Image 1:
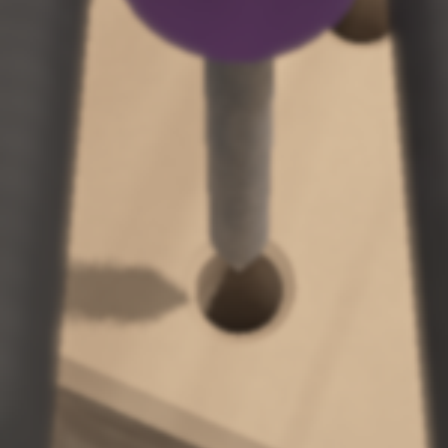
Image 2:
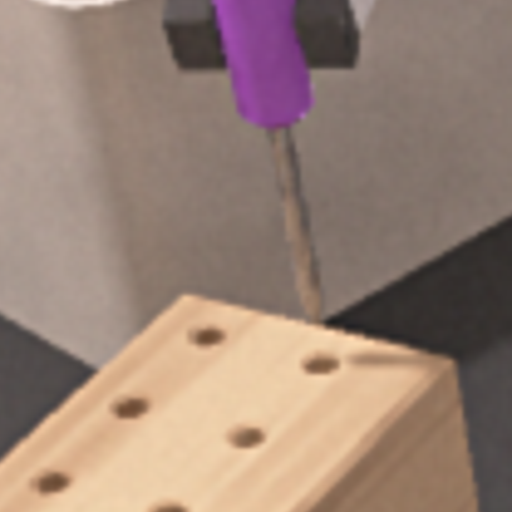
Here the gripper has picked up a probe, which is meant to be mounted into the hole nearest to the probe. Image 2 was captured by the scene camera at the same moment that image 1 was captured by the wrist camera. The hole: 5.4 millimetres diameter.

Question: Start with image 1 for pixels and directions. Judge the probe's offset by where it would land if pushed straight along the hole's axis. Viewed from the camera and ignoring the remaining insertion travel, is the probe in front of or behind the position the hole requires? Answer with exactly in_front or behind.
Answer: in_front
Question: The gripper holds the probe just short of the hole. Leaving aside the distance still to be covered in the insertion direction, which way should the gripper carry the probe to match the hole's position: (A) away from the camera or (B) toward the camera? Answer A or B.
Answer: A
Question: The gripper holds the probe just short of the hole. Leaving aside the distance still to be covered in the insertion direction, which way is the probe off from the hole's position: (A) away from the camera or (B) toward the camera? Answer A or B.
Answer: B
